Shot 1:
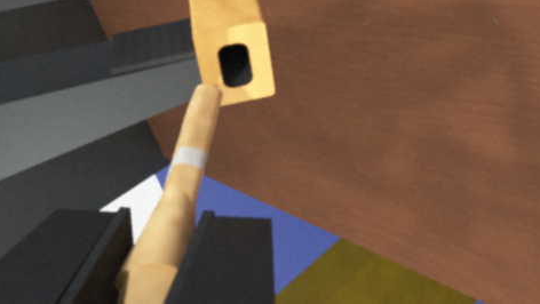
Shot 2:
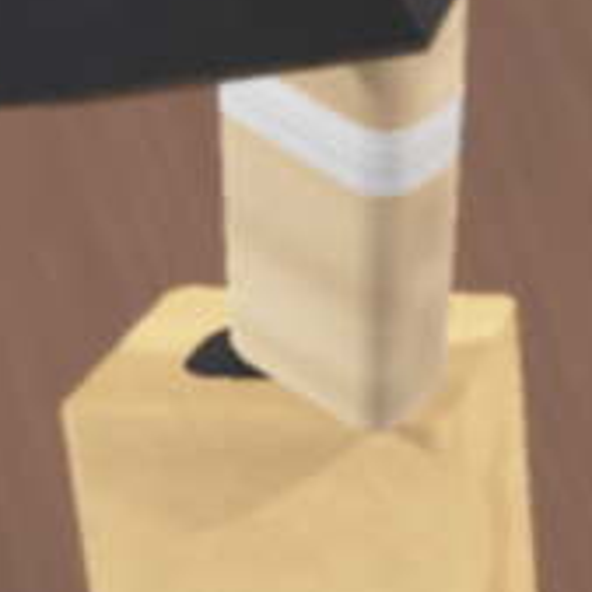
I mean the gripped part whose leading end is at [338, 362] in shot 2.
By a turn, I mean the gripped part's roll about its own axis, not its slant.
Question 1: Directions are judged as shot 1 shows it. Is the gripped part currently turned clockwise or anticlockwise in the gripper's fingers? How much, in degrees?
24° clockwise
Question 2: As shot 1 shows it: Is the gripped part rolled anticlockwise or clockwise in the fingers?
Clockwise
